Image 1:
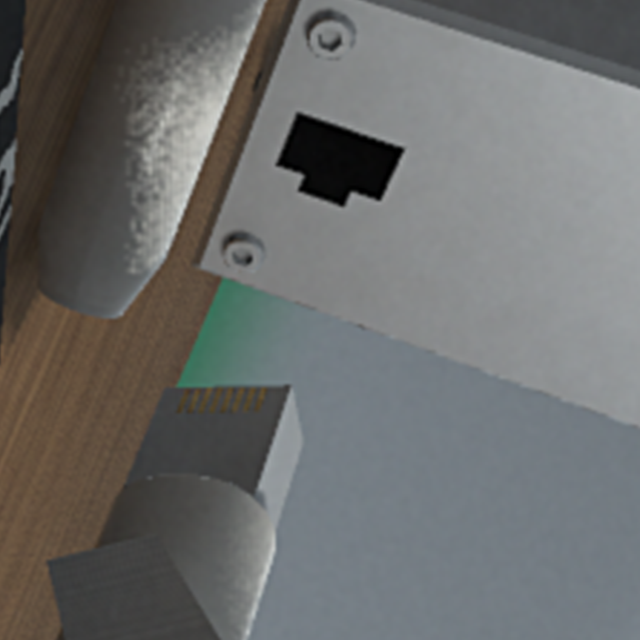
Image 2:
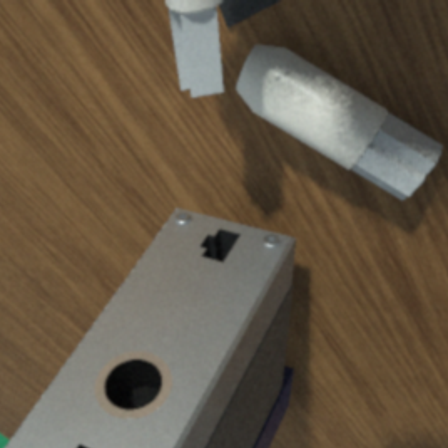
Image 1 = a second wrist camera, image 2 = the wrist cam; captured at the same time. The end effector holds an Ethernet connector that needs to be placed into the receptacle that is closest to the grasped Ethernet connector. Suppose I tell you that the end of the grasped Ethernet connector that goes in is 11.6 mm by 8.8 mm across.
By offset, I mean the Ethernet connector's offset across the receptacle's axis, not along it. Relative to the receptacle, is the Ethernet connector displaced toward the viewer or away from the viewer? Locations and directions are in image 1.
Away from the viewer
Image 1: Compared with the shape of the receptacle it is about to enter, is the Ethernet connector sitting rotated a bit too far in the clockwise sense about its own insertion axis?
No
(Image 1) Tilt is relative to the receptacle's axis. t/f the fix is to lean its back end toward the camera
true
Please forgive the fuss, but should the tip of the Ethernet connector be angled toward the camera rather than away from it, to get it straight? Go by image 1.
No
